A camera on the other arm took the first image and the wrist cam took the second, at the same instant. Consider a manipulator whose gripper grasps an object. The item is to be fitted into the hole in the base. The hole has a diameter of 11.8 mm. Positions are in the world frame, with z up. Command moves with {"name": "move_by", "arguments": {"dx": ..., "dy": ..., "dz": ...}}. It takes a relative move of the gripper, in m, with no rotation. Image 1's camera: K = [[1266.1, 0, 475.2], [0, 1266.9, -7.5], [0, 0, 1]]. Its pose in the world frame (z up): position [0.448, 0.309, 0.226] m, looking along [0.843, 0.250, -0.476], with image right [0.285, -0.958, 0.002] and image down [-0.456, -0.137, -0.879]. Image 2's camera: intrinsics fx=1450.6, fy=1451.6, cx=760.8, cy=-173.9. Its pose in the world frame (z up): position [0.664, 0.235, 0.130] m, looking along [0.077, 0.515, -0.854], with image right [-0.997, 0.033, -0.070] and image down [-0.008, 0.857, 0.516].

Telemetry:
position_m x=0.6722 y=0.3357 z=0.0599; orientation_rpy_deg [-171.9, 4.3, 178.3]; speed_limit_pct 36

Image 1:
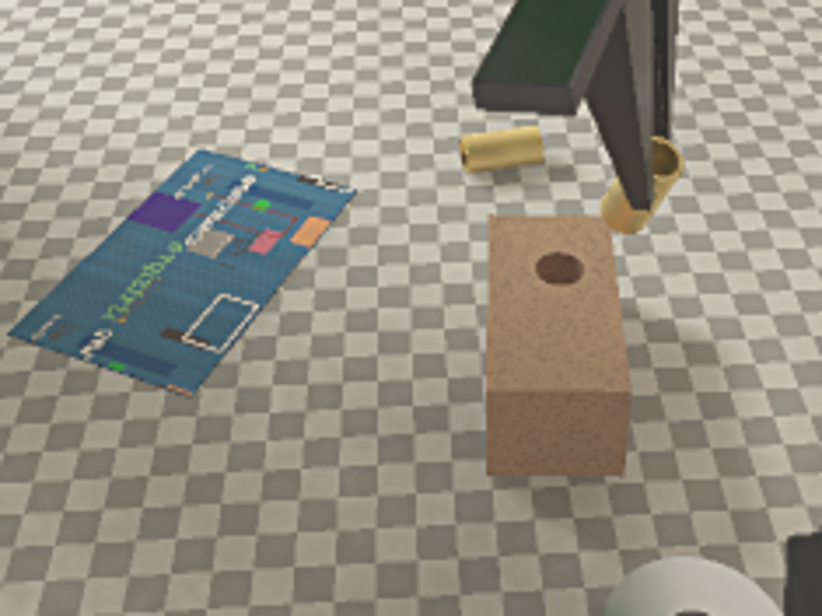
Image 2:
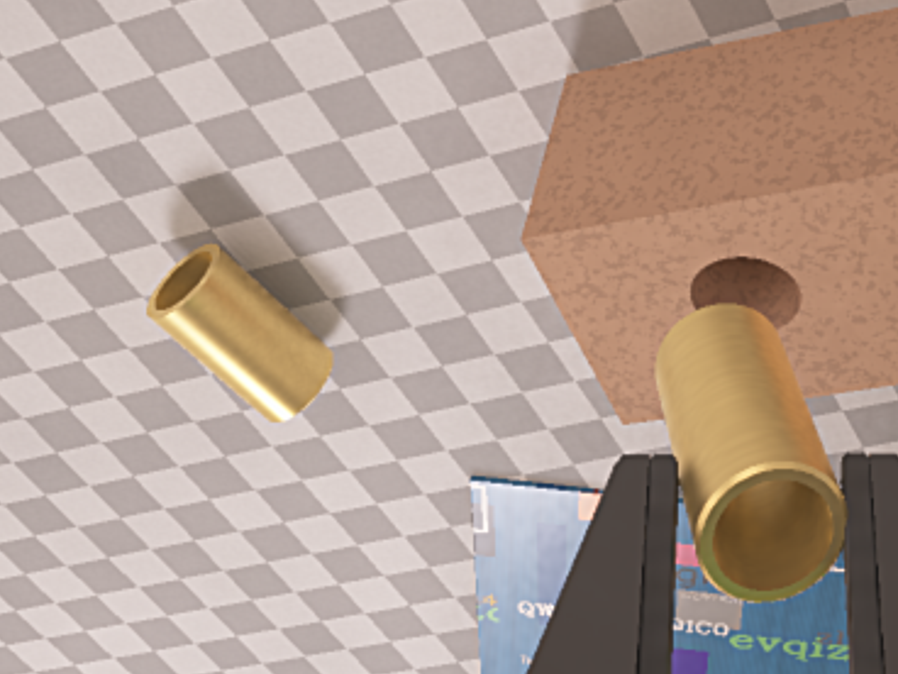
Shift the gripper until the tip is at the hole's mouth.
{"name": "move_by", "arguments": {"dx": -0.0001, "dy": 0.0143, "dz": -0.0200}}
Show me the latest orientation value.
[-171.9, 4.3, 178.3]
